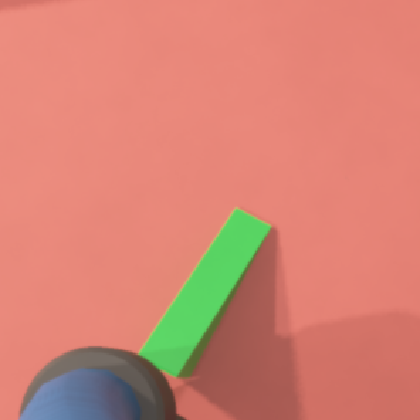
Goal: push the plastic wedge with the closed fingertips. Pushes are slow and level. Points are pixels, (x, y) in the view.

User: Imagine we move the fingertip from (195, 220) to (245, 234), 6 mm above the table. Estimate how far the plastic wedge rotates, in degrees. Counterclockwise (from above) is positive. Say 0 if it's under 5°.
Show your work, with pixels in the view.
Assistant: In the view, it goes mostly right.
The center of mass is at (196, 312).
The push's line passes above the center of mass.
Pushing right, above the center of mass, turns it clockwise.
Answer: -20
